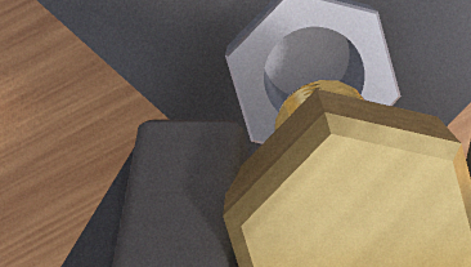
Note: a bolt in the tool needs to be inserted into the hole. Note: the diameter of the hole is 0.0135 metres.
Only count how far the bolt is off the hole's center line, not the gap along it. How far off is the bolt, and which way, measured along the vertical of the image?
4 mm toward the bottom
